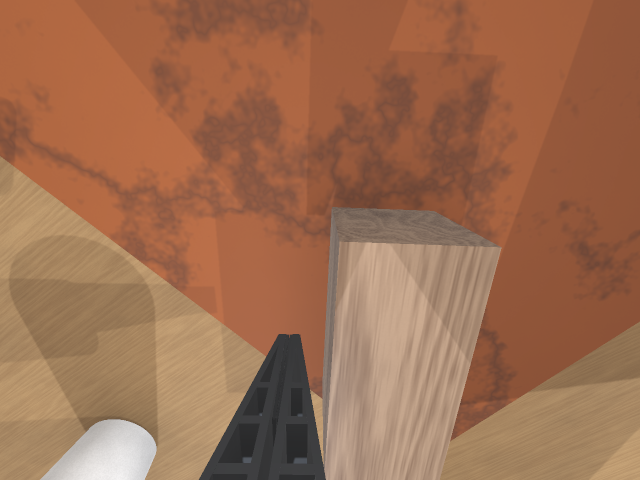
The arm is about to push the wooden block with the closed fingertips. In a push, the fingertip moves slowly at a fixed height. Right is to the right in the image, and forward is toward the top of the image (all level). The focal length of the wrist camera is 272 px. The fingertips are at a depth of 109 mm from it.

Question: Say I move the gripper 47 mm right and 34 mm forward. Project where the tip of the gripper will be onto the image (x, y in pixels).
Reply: [415, 274]

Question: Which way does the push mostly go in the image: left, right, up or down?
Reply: right

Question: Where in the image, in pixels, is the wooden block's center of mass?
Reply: [382, 339]

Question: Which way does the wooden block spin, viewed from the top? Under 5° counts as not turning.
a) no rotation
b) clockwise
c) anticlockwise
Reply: b

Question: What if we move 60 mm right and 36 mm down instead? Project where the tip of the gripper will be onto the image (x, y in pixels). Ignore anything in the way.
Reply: [410, 302]

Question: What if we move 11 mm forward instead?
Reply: [288, 328]

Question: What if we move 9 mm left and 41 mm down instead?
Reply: [281, 297]

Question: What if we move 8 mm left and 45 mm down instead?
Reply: [283, 294]

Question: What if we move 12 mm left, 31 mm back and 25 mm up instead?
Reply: [250, 472]

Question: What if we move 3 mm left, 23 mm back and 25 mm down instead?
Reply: [290, 353]

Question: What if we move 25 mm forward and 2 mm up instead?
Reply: [286, 298]

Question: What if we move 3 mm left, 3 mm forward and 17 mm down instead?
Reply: [286, 320]
